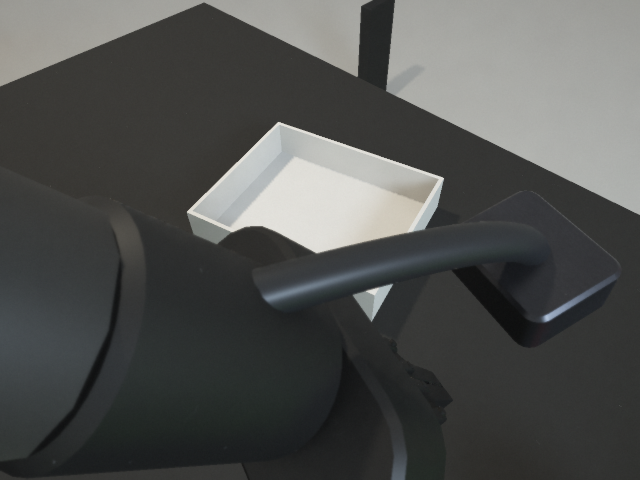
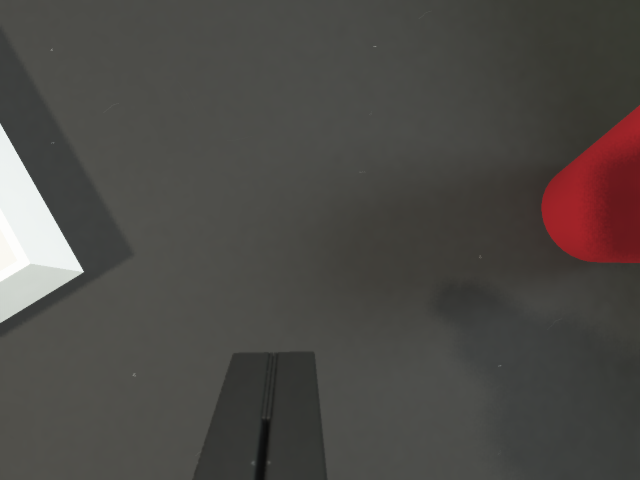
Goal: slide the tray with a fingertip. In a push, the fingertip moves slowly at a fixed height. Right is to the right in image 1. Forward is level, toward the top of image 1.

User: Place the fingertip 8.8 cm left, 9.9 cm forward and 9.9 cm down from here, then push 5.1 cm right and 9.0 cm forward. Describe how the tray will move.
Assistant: It slides, and turns counterclockwise by about 15° (seen from above).
